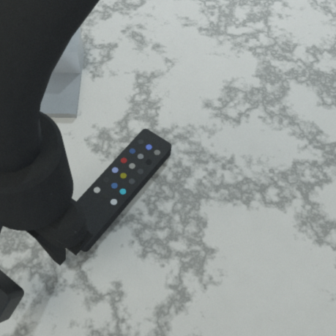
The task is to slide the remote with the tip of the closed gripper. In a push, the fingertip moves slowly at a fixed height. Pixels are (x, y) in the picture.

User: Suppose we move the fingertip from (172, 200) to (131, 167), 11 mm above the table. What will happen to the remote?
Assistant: It slides, and turns counterclockwise by about 20° (seen from above).
